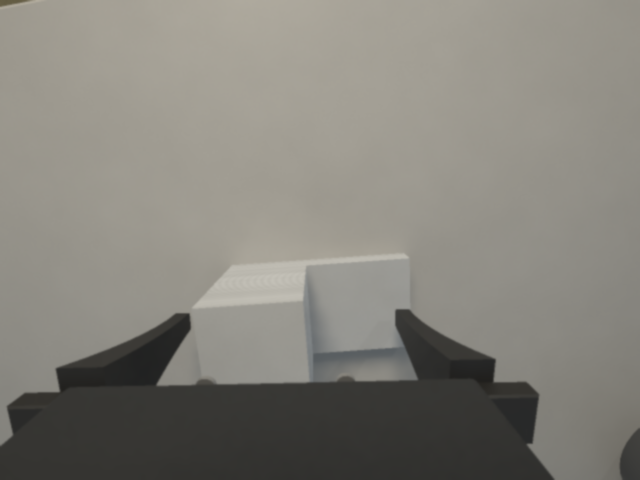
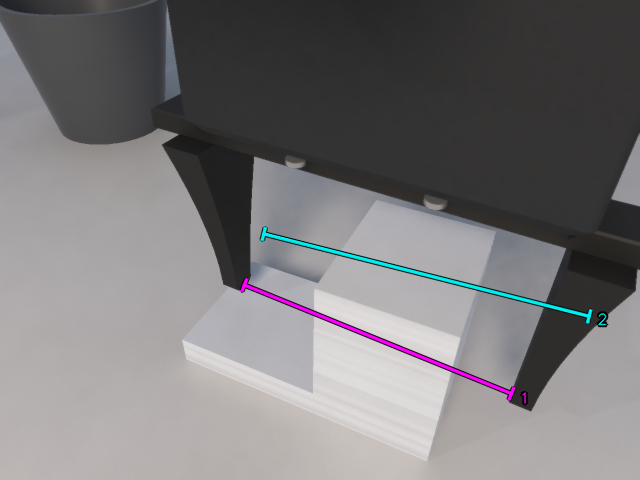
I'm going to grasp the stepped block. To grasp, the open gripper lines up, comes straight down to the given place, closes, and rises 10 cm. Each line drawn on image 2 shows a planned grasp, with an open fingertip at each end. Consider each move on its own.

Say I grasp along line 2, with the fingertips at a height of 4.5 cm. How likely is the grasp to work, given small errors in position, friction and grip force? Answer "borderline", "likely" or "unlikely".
likely

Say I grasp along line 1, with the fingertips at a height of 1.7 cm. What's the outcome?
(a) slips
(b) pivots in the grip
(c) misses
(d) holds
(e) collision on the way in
d
